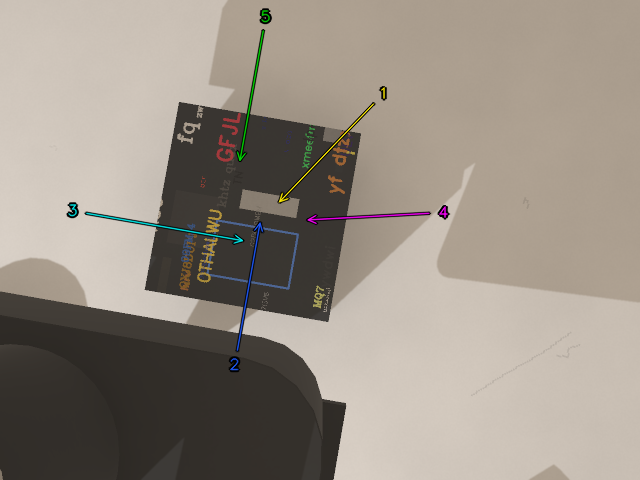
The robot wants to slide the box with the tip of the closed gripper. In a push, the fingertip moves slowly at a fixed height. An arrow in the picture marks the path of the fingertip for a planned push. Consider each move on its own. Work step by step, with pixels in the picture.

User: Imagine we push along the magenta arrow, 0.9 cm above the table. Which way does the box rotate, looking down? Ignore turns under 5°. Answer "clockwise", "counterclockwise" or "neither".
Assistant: Center of mass: [259, 217]
Path: [429, 213] to [308, 219]
Looking along the push, its line passes 0.1 cm left of the center of mass.
That leaves almost no lever to turn it.
Answer: neither

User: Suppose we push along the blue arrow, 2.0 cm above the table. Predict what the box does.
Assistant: Center of mass: [259, 217]
Path: [237, 350] to [259, 223]
The line of the push goes through the center of mass.
That leaves almost no lever to turn it.
Answer: It slides along with almost no turn.
